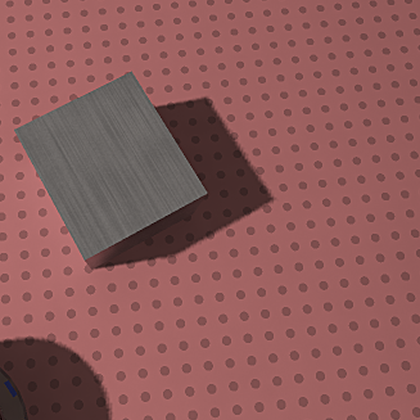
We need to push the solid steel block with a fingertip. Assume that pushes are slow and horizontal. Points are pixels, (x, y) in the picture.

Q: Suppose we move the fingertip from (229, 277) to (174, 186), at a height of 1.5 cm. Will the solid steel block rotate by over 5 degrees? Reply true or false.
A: true
